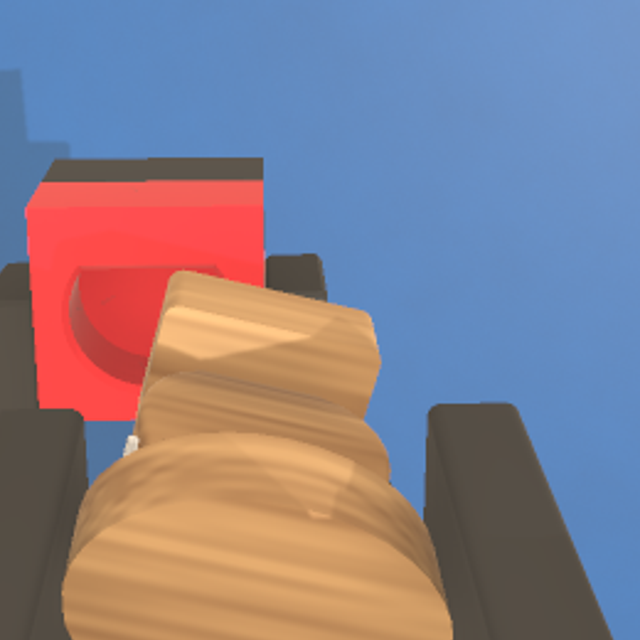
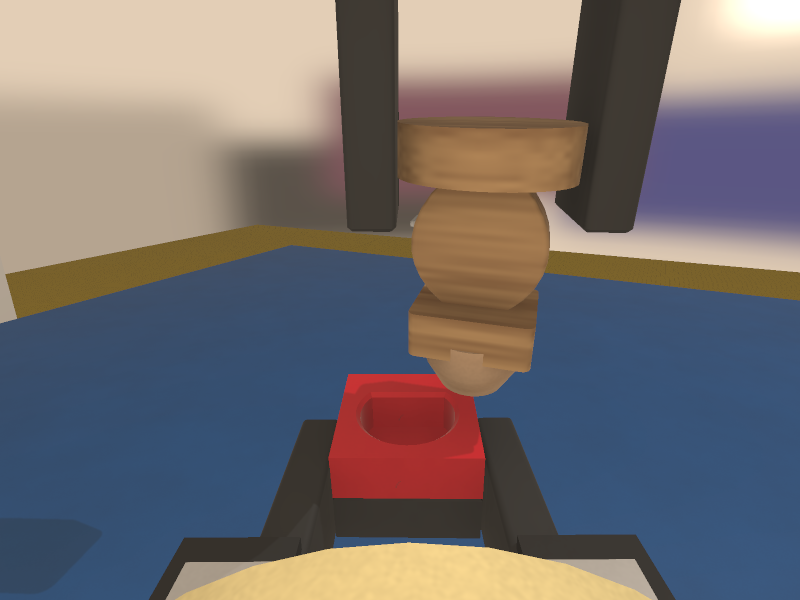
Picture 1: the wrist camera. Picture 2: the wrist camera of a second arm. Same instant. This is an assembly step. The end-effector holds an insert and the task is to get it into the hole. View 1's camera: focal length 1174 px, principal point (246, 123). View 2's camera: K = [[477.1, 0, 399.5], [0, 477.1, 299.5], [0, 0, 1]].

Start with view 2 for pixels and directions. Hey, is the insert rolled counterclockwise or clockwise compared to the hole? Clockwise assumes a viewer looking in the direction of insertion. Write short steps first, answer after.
Across its tip, its midline runs from (440, 372) to (501, 382)
Matched to the hole, that would run from (440, 377) to (501, 378)
So it's rolled about 15° clockwise
So: clockwise
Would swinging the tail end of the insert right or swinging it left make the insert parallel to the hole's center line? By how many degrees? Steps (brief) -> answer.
Tip at (470, 377)
50 mm back along its center line: (485, 163)
If it were straight, that would be at (480, 162)
The difference has a component of 4.6 px right
At about 5.14 px/mm, that's 4.6 / 5.14 = 0.9 mm
Its tail end leans asin(0.9 / 50) = 1° that way, so its tip points left
So: left, 1°
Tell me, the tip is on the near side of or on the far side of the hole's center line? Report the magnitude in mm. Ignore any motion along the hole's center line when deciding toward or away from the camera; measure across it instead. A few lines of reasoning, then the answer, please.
View 2: tip at (470, 377), hole at (407, 410)
View 1: tip at (254, 324), hole at (148, 316)
Let g be the gap along the axis, d the offset away from view 2's camera, and s the offset to the right in view 2
s ≈ 15.1 mm
In view 2 it looks 7.5 mm out along the axis: 0.81 g + 0.59 d - 0.05 s = 7.5
In view 1 it looks -2.0 mm out along the axis: 0.43 g - 0.89 d - 0.17 s = -2.0
Solving: g = 7.9 mm, d = 3.2 mm
So: far side, 3.2 mm
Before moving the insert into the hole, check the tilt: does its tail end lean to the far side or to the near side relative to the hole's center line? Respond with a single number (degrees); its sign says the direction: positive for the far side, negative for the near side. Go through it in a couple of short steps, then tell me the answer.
Tip at (470, 377)
50 mm back along its center line: (485, 163)
If it were straight, that would be at (480, 162)
The difference has a component of 1.3 px to the near side
At about 0.77 px/mm, that's 1.3 / 0.77 = 1.7 mm
Its tail end leans asin(1.7 / 50) = 2° that way, so its tip points to the far side
So: -2
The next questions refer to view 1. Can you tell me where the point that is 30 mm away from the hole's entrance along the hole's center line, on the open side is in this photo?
(123, 423)
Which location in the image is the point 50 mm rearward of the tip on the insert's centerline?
(257, 566)
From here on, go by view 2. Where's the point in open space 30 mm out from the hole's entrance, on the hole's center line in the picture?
(405, 296)
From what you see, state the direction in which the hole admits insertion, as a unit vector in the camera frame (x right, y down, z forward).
[0.02, 0.92, 0.39]
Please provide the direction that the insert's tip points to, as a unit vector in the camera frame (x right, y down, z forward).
[0.00, 0.90, 0.43]
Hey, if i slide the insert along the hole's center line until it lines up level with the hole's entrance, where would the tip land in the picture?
(469, 405)
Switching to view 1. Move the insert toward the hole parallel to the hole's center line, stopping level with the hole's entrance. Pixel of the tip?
(254, 300)
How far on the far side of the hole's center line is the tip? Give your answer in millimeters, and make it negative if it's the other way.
-4.4
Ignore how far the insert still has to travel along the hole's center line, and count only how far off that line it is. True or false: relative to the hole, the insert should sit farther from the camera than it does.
True
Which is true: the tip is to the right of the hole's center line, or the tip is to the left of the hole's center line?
right
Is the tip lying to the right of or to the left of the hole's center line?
right
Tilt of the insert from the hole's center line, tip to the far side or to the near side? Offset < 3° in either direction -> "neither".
neither
